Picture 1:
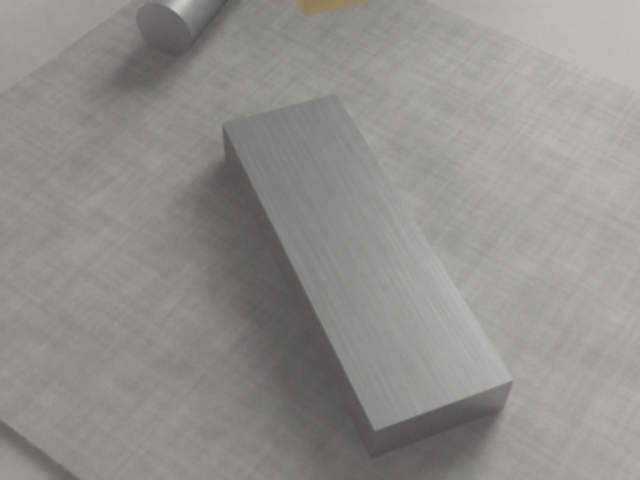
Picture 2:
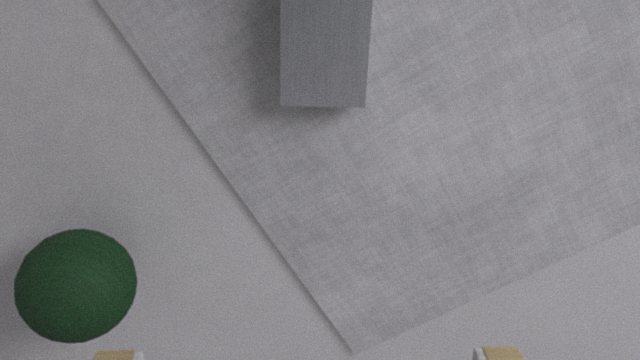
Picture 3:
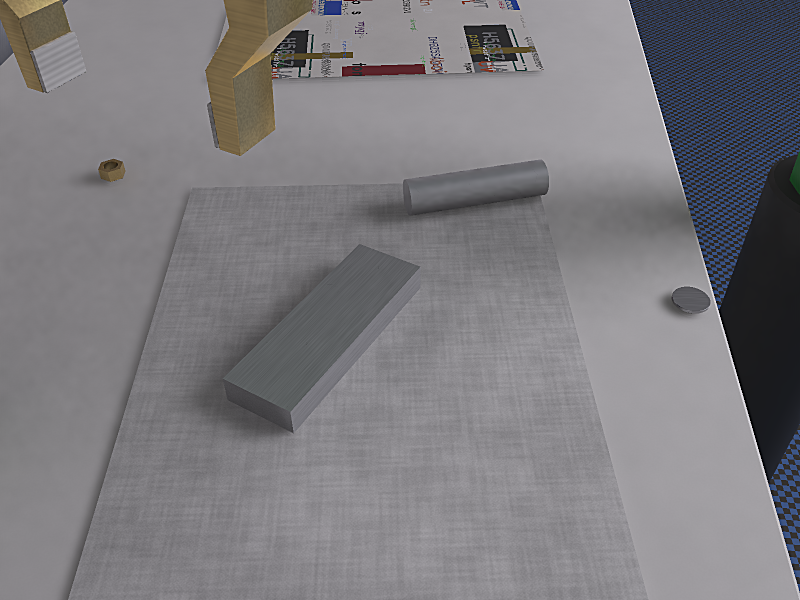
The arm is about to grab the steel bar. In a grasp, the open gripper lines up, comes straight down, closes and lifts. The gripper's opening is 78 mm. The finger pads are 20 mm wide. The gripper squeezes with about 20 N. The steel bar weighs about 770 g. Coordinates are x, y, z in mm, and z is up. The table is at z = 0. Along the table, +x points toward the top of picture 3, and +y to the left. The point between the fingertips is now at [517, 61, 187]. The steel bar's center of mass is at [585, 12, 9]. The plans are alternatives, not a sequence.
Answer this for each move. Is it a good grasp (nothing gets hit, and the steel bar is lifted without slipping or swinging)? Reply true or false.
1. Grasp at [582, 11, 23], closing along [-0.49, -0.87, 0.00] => false
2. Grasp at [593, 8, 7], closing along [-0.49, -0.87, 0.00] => true
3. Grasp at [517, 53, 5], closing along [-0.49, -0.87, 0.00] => false
